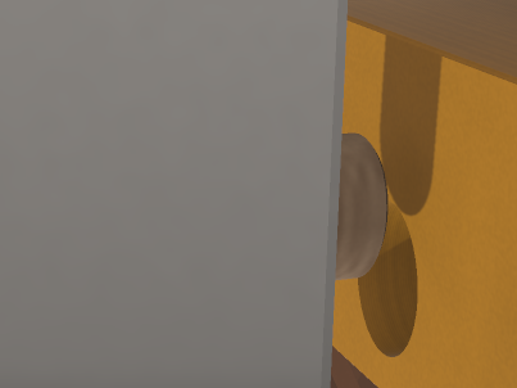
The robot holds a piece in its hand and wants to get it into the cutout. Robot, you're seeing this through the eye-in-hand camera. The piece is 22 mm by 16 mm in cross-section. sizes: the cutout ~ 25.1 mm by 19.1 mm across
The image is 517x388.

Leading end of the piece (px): (359, 204)
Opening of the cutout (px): (386, 277)
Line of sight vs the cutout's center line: 62.3 degrees
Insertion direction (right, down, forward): [0.96, -0.03, 0.28]
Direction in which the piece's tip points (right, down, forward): [0.91, -0.01, 0.42]
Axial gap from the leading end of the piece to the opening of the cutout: 7.7 mm
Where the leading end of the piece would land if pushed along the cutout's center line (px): (405, 200)
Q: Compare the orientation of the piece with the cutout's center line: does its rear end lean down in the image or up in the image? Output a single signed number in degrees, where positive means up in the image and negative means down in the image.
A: -0.3
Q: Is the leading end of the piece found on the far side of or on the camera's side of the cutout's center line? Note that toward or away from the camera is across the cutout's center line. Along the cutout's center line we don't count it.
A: Camera's side
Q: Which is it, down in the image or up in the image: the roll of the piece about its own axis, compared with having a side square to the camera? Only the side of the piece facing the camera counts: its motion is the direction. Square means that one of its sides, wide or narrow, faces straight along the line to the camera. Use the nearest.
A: Down
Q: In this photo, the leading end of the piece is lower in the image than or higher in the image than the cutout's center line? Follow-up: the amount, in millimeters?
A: 11.3 mm higher
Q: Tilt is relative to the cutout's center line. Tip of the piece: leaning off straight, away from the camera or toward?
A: Away
